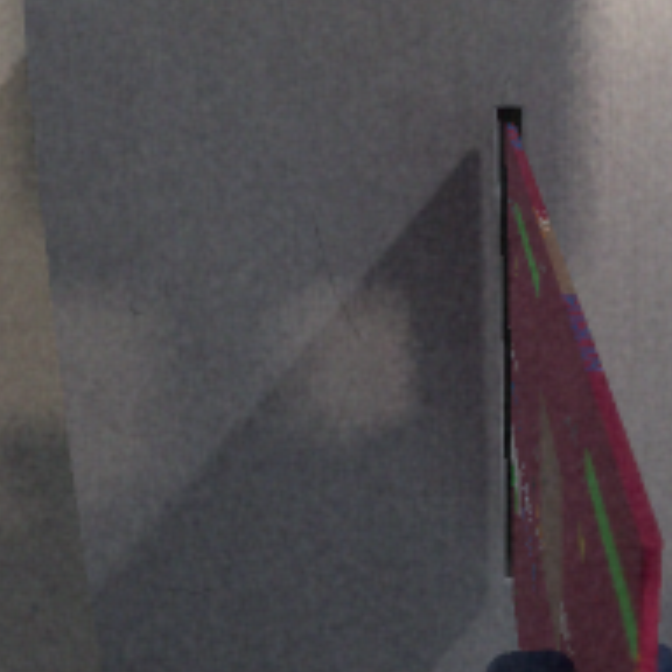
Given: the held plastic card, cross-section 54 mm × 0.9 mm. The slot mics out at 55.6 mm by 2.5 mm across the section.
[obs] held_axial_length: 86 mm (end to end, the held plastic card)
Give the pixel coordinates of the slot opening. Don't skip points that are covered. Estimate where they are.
(515, 359)
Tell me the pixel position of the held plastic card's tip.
(515, 375)
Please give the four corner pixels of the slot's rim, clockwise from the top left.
(497, 109), (521, 108), (527, 578), (506, 579)
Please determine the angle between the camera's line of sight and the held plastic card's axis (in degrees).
22 degrees
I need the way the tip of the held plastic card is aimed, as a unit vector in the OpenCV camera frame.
[0.04, -0.19, 0.98]
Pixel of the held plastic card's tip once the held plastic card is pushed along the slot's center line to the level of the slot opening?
(511, 355)
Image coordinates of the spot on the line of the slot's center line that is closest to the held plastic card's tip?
(519, 379)
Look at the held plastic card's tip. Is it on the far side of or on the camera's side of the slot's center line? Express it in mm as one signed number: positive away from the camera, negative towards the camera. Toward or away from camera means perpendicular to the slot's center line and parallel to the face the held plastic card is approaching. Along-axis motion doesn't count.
-1
